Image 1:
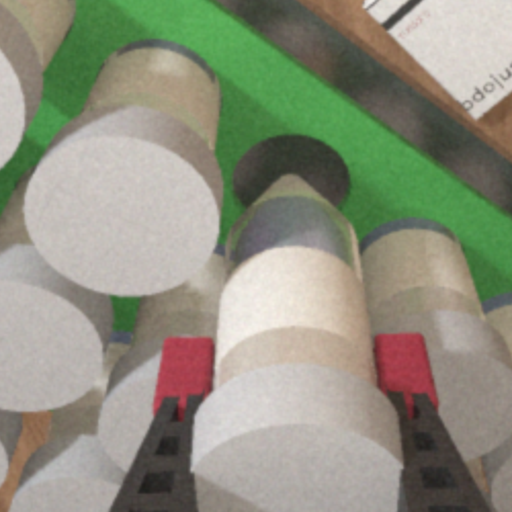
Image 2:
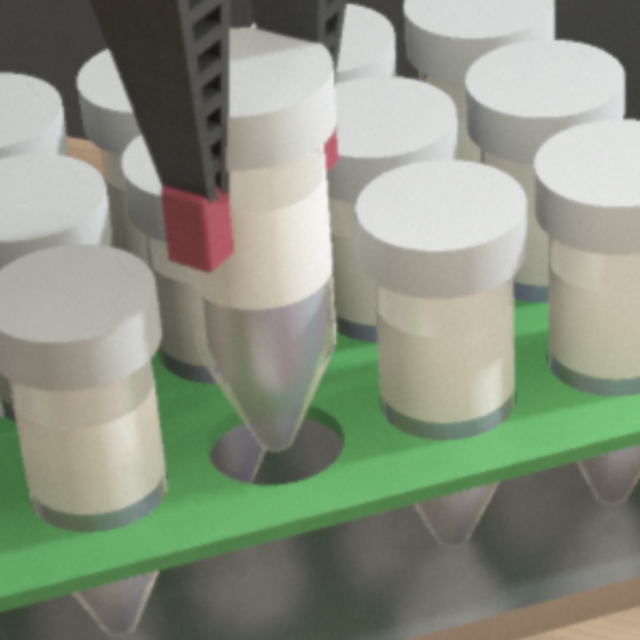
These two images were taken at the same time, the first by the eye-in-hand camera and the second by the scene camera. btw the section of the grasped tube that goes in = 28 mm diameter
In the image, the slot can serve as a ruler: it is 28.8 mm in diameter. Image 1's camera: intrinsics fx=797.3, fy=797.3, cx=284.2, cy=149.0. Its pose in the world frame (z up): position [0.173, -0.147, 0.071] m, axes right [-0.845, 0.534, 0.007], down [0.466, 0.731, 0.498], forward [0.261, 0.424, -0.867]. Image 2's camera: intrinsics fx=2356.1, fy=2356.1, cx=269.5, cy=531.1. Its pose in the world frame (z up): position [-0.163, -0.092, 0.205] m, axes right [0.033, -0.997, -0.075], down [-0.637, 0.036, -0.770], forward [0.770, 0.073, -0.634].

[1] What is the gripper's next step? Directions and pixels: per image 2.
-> It's lined up and straight, so guide it straight in.
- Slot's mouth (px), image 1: (291, 186)
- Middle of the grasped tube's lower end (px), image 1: (290, 186)
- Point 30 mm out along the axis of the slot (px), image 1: (293, 264)
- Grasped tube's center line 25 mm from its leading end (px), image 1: (291, 249)
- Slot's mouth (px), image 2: (275, 442)
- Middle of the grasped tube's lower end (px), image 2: (275, 441)
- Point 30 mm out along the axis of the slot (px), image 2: (264, 323)
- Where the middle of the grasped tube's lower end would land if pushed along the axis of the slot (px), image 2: (276, 442)
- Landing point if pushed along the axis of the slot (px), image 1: (290, 186)
